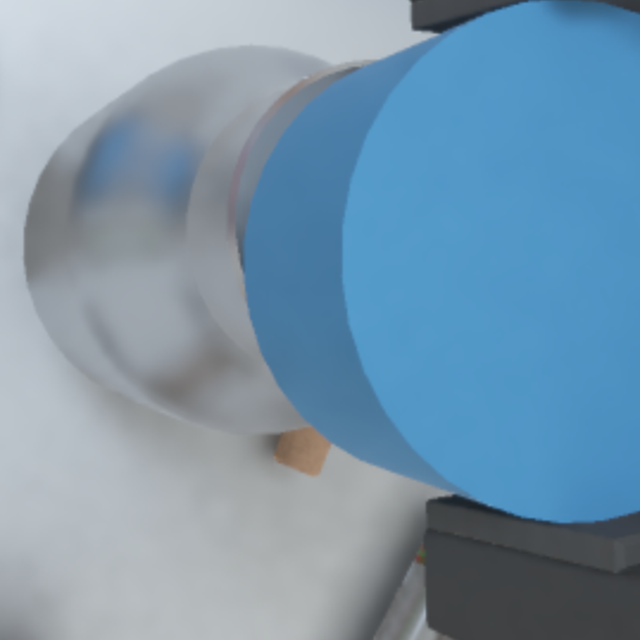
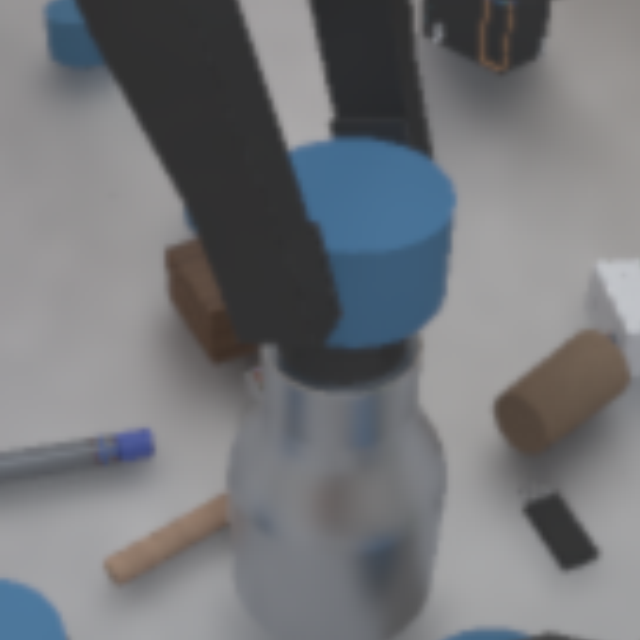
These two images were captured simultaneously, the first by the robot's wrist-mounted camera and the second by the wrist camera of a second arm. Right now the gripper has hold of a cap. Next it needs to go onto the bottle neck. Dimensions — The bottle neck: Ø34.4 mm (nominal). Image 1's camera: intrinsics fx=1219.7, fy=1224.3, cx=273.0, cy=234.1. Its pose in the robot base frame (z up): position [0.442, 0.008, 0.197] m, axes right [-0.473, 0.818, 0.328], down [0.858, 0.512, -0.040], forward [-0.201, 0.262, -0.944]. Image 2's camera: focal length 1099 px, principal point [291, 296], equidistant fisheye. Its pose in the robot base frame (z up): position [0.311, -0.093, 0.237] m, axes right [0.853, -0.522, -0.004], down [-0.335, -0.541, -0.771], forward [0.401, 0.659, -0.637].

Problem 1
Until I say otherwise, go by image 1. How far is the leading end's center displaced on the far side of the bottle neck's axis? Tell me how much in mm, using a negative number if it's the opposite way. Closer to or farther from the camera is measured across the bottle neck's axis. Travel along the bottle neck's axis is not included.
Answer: 0.0
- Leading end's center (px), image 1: [443, 263]
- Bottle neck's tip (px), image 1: [387, 224]
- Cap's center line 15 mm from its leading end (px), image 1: [526, 260]
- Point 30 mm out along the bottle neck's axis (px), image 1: [543, 206]
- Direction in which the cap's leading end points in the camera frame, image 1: [-0.33, 0.04, 0.94]
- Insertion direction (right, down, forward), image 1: [-0.33, 0.04, 0.94]
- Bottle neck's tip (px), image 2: [342, 338]
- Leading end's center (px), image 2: [351, 284]
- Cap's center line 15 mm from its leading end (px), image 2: [353, 225]
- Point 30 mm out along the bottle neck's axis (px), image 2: [345, 223]
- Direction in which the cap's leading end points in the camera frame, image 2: [0.00, 0.77, 0.64]
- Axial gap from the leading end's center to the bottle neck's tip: 11.7 mm
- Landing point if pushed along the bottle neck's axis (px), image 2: [349, 326]
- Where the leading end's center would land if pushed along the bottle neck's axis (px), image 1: [391, 265]
